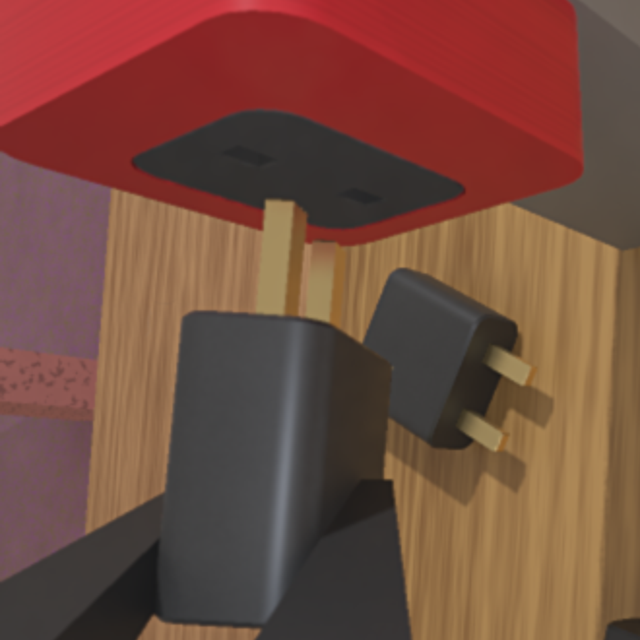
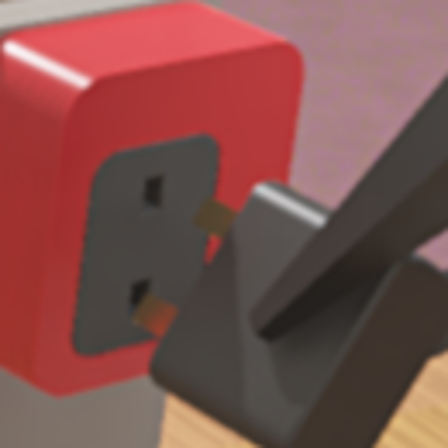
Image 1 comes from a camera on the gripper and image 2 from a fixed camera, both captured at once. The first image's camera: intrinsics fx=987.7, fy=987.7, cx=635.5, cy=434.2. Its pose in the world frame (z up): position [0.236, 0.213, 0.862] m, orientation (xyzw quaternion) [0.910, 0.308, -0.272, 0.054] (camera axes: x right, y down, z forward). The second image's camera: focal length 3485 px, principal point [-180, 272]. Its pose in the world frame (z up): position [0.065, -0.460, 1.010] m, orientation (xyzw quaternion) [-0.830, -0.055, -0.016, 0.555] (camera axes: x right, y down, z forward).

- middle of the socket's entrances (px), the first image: [308, 179]
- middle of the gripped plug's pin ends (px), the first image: [309, 225]
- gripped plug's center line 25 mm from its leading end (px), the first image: [296, 381]
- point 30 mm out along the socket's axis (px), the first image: [311, 363]
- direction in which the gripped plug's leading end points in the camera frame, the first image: [0.06, -1.00, 0.08]
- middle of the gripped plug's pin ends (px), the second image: [174, 260]
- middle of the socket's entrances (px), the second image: [146, 246]
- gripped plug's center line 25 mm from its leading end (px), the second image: [253, 305]
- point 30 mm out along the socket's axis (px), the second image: [254, 301]
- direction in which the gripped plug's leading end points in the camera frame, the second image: [-0.52, -0.34, 0.78]
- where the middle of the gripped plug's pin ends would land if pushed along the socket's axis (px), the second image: [147, 246]
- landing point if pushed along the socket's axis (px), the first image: [309, 179]
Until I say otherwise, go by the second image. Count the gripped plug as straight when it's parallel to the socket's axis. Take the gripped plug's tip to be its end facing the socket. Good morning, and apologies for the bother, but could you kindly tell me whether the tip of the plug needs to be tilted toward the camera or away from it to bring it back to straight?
Toward
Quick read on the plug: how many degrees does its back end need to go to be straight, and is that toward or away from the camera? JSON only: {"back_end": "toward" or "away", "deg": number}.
{"back_end": "away", "deg": 7}
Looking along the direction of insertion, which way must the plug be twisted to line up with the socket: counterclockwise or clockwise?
counterclockwise
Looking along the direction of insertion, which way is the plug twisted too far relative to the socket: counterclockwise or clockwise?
clockwise
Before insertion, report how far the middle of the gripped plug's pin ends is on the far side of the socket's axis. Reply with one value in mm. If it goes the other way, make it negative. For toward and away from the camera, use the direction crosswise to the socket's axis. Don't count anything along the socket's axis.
+0.2
